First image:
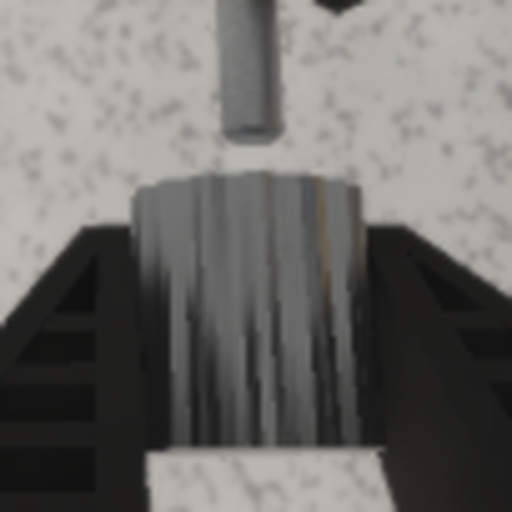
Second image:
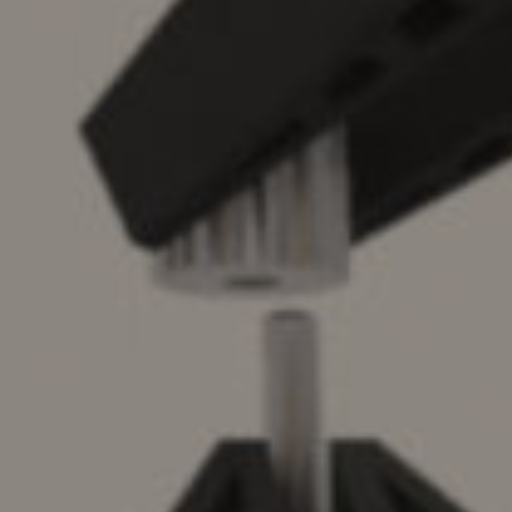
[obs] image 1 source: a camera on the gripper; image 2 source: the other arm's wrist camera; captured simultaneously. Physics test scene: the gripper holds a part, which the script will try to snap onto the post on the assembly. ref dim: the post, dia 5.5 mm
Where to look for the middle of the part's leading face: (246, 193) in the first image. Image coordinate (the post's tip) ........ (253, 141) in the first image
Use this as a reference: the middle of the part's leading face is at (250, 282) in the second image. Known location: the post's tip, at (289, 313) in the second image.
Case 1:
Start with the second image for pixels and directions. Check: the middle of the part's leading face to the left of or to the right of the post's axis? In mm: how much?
4 mm left

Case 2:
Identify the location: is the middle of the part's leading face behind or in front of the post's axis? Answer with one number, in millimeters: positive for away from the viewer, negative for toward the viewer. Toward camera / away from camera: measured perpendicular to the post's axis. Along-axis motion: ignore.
+3

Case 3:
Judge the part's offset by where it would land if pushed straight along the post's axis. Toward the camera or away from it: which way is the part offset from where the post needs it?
Away
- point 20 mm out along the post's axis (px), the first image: (267, 404)
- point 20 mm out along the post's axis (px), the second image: (284, 112)
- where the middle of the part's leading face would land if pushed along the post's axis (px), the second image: (251, 318)
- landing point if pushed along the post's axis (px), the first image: (244, 152)

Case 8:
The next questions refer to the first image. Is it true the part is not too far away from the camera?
No
